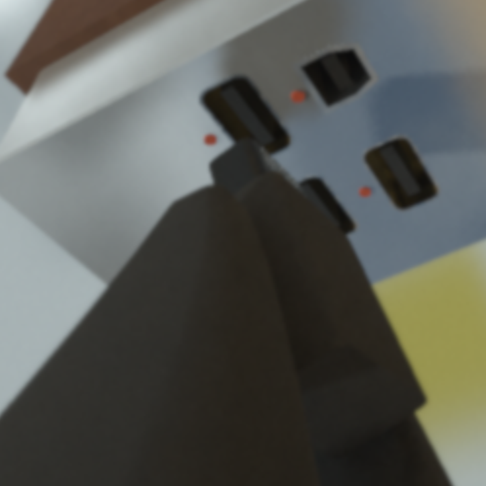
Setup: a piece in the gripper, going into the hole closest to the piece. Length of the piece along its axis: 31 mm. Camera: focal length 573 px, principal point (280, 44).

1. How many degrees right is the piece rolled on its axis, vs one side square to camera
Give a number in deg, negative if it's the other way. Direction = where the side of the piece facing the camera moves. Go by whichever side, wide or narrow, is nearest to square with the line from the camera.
-19

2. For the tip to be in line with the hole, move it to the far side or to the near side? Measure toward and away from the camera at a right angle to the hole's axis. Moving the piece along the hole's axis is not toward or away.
Near side

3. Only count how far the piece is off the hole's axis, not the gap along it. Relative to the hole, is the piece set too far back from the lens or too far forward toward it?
Too far back from the lens, 2.0 mm.

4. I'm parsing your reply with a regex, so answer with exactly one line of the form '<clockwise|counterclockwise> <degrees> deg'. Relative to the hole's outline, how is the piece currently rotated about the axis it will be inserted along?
counterclockwise 3 deg

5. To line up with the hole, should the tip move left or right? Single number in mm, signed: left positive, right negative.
1.1

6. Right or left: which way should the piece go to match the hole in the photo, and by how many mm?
Left, 1.1 mm

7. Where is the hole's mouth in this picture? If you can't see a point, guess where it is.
(247, 120)

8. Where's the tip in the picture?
(256, 176)

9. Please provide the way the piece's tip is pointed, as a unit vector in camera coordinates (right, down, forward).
[-0.30, -0.52, 0.80]

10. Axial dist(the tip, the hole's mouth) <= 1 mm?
No

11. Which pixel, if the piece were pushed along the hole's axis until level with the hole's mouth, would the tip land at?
(255, 130)

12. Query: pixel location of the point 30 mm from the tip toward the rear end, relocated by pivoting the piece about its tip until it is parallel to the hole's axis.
(262, 404)

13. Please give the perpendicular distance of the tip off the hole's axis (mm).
2.2 mm
